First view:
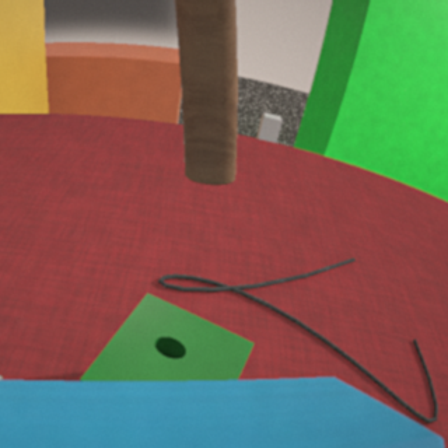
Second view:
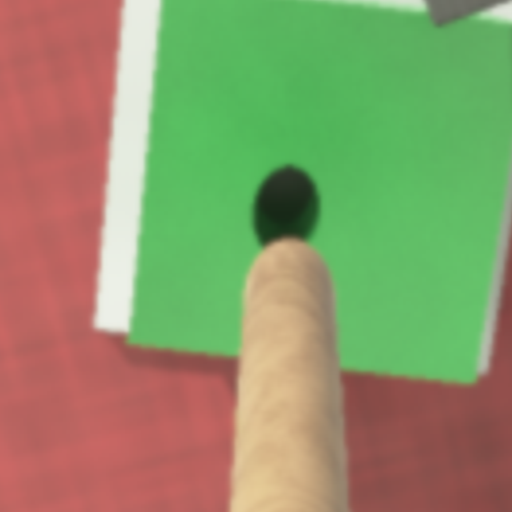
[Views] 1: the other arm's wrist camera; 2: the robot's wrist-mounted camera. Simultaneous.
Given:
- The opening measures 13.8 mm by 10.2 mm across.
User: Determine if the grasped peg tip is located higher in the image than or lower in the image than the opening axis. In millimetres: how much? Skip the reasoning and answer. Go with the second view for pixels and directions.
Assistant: 0.7 mm higher

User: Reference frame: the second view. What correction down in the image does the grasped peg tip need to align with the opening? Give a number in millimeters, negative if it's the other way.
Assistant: 0.7

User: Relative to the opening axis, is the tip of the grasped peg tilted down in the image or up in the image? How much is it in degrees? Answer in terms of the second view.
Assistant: 10 degrees up

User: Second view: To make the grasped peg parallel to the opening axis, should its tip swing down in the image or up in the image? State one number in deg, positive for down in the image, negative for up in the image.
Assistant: 10

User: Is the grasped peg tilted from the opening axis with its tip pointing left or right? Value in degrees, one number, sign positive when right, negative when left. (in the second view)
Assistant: 0

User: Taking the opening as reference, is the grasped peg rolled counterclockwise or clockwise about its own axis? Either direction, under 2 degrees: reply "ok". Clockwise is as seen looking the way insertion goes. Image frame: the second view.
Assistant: Counterclockwise
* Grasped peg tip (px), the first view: (210, 177)
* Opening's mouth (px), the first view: (170, 347)
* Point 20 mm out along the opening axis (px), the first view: (177, 315)
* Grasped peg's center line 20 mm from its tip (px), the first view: (209, 105)
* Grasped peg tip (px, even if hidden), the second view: (290, 298)
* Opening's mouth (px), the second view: (286, 212)
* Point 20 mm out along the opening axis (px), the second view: (286, 231)
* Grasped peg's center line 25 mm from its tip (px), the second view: (289, 388)
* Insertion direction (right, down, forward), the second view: [0.03, -0.33, 0.94]
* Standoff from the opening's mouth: 76.4 mm
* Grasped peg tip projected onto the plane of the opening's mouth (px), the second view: (286, 207)
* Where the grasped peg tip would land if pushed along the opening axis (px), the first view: (172, 348)

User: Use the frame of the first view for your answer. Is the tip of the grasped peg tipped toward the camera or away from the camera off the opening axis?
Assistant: Toward

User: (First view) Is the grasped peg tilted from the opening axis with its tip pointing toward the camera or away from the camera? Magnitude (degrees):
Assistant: 2 degrees toward
